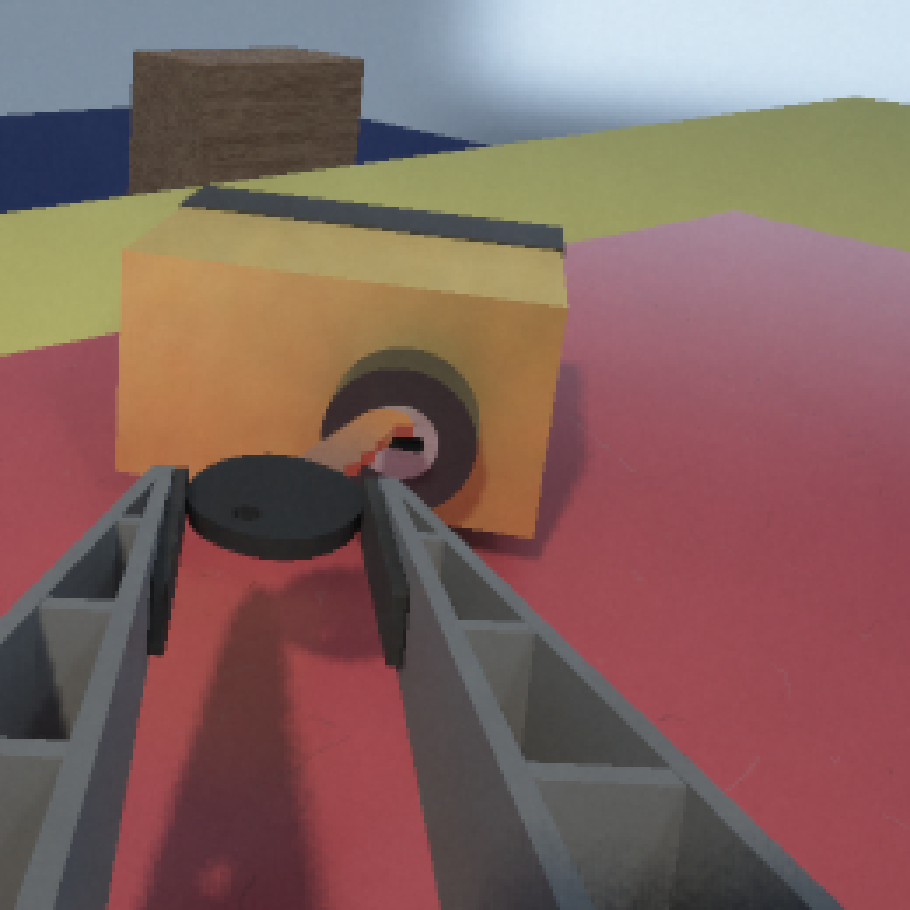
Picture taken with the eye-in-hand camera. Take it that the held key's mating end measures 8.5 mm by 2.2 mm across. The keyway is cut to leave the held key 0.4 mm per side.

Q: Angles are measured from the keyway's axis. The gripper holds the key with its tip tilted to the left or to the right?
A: The tip is tilted to the right.
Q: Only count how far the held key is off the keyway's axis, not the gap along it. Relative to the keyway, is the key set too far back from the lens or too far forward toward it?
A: Too far forward toward the lens, 10 mm.
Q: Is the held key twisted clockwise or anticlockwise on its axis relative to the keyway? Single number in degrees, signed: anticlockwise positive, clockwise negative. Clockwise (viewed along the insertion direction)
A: 0
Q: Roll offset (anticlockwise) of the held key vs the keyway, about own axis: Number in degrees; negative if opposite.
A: 0
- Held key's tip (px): (398, 417)
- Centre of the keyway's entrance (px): (398, 442)
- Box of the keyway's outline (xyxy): [372, 431, 424, 453]
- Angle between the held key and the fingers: 34°
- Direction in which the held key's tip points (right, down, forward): [0.53, -0.20, 0.83]
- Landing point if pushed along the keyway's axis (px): (405, 393)
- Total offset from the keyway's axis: 10 mm
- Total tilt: 21°
